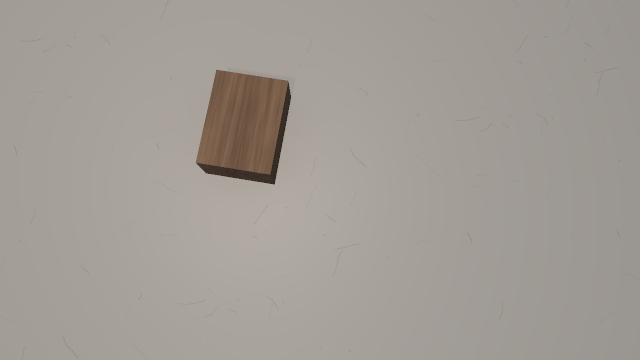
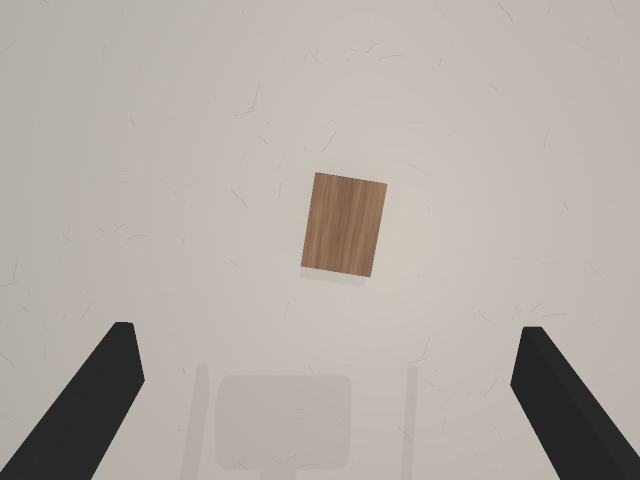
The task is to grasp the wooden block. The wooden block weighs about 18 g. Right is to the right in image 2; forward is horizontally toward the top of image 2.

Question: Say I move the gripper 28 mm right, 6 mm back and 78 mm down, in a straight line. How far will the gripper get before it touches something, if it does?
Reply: All the way

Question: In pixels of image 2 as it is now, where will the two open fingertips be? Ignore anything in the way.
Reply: (284, 291) and (504, 293)

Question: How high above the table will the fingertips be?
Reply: 41 mm

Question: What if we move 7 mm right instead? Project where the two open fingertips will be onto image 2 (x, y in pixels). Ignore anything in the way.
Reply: (169, 352) and (545, 356)

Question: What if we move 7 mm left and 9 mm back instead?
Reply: (112, 388) and (481, 392)

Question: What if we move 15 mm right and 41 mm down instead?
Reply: (235, 302) and (508, 305)
